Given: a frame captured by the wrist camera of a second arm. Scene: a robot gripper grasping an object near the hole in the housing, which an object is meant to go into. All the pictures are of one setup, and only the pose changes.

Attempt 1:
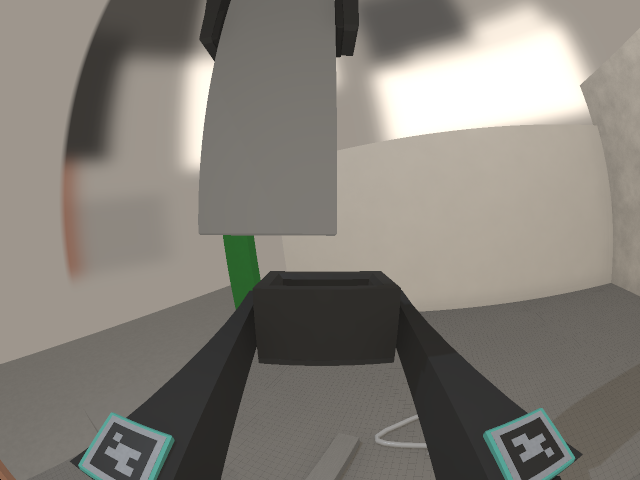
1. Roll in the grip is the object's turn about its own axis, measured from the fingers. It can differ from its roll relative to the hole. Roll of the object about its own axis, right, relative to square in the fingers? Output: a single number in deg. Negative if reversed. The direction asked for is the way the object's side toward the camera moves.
0
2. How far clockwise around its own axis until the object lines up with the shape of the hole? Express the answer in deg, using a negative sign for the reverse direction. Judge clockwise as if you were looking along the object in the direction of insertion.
0
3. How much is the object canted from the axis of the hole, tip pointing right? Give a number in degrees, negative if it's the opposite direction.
0
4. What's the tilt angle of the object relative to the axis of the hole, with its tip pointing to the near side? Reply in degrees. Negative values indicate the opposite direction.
0
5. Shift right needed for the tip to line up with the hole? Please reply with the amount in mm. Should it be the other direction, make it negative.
17.6
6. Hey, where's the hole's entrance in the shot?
(326, 279)
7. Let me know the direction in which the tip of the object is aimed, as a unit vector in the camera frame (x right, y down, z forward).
[-0.01, 1.00, 0.07]

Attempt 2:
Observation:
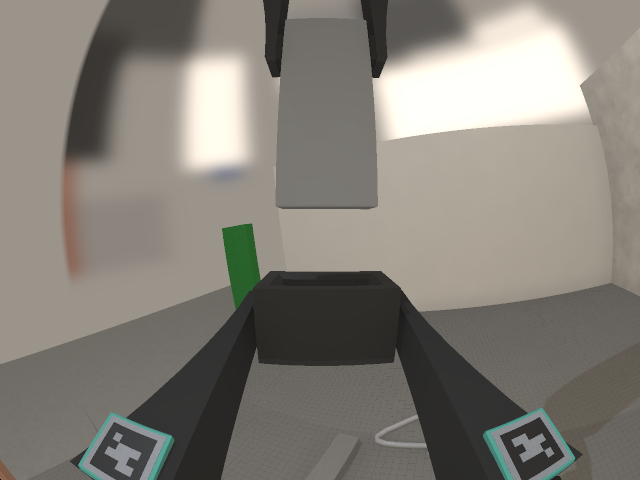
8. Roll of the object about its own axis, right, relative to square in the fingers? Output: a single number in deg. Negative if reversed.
0
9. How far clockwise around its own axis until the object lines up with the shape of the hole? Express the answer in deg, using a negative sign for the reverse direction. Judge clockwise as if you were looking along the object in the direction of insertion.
0
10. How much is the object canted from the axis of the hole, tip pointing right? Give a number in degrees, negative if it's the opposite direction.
0
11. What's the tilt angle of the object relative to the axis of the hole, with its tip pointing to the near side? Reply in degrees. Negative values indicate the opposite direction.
0
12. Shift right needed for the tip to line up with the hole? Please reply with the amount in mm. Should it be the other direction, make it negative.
0.0
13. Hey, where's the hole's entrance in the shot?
(326, 279)
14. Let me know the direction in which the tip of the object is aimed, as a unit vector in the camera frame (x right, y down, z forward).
[0.00, 1.00, 0.07]

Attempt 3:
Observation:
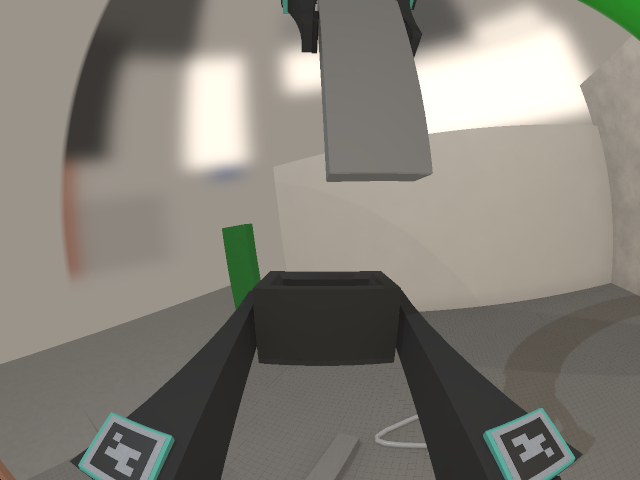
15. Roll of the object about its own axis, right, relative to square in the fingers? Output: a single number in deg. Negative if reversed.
0
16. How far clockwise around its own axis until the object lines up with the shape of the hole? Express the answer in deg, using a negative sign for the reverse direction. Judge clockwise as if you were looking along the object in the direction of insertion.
3
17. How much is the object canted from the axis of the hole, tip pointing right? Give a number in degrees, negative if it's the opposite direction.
3
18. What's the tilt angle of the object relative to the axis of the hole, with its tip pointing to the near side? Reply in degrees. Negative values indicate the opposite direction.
0
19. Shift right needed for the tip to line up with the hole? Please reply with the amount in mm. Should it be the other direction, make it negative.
-18.5
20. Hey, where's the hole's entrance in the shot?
(326, 279)
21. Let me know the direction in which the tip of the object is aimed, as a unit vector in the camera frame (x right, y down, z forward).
[0.05, 1.00, 0.06]

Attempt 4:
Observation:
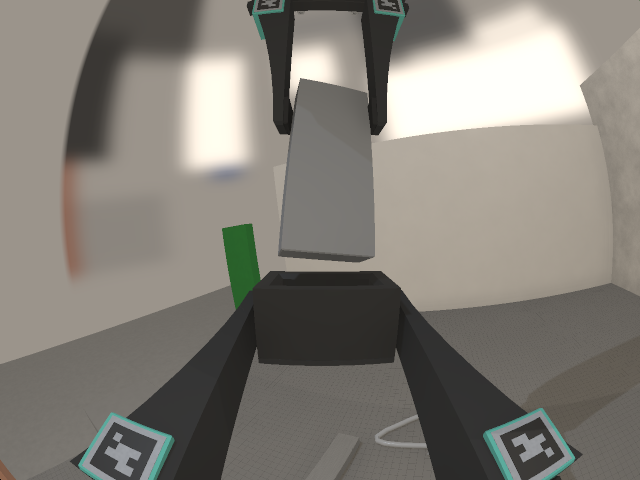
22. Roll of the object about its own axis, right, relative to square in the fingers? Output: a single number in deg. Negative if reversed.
14
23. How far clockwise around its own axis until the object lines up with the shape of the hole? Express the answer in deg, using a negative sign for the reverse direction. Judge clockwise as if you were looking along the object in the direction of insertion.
14
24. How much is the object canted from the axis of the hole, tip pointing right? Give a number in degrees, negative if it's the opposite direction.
-2
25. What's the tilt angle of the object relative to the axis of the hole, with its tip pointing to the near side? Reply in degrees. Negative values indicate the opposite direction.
17
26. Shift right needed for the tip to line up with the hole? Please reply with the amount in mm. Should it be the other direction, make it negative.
0.6
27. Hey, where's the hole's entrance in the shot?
(326, 279)
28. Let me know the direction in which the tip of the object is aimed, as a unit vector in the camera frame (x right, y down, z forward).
[-0.04, 0.97, -0.23]

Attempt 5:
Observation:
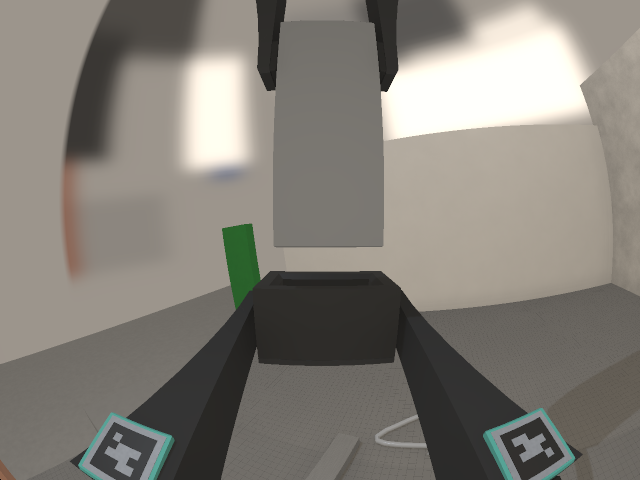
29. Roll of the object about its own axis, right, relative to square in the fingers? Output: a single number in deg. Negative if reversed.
0
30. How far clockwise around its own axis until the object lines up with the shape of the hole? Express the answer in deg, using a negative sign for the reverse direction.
0
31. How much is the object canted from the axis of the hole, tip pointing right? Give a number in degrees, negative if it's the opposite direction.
0
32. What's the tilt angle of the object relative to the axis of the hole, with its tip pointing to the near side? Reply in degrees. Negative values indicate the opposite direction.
-3
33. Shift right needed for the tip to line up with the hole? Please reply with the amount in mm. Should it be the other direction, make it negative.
-0.6
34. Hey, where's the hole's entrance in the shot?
(326, 279)
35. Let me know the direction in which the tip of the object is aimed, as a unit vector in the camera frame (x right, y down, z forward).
[0.00, 0.99, 0.13]

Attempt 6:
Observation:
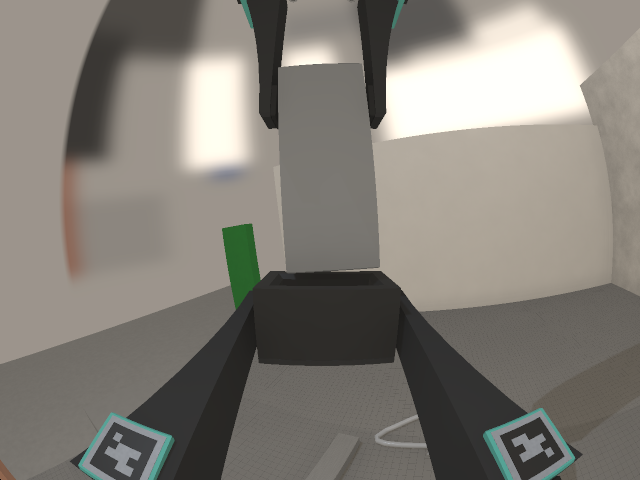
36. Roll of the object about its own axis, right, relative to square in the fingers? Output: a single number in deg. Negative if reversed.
0
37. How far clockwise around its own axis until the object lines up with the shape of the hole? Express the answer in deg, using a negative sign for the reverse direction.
0
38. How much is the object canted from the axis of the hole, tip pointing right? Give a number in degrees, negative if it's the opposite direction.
3
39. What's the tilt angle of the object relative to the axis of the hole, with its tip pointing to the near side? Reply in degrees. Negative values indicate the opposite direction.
0
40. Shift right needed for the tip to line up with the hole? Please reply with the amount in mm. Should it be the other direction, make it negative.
-2.4
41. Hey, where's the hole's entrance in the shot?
(326, 279)
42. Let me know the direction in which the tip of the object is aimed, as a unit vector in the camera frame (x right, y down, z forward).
[0.06, 1.00, 0.07]
